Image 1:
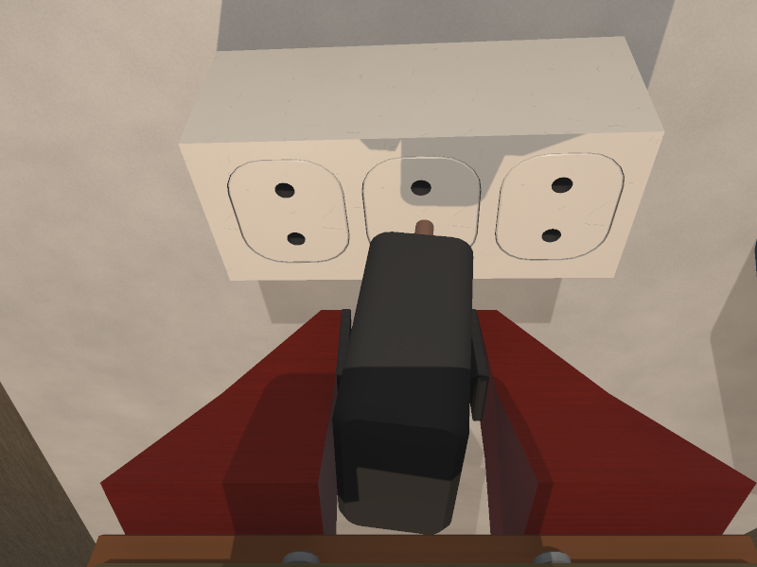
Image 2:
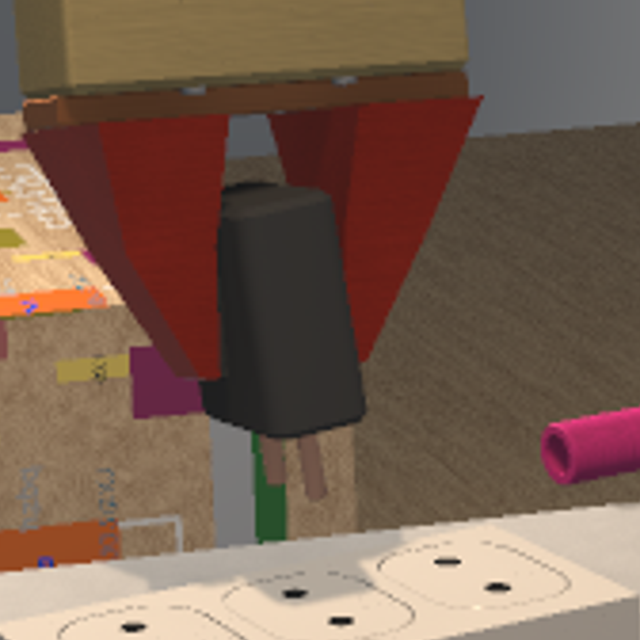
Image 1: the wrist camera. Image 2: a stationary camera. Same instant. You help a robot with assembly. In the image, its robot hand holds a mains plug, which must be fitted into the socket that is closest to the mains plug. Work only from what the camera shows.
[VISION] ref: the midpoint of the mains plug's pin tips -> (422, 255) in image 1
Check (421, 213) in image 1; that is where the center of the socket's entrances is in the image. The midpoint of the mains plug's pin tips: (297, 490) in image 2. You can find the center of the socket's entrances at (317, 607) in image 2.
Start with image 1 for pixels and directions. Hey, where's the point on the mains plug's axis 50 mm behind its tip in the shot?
(402, 425)
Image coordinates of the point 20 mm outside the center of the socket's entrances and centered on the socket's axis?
(421, 266)
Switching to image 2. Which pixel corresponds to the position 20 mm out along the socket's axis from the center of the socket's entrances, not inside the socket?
(313, 512)
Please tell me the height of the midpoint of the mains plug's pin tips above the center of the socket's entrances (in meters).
0.0226 m
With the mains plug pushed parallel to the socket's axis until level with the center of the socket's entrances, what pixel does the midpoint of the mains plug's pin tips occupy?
(301, 597)
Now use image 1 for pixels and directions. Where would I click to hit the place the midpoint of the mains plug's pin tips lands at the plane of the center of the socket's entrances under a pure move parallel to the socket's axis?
(422, 195)
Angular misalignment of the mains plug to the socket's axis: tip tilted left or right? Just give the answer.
Right
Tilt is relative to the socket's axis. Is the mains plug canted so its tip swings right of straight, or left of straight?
Right
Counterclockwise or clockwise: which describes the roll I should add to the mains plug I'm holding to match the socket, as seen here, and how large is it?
Counterclockwise, 3.8°.
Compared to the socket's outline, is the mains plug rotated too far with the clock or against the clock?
with
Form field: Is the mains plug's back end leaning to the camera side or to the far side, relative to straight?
The back end leans 6.6° to the camera side.
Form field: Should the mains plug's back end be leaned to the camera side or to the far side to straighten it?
The back end should be leaned 6.6° to the far side.
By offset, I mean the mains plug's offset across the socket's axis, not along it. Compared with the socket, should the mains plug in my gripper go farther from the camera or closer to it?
It should go farther from the camera.
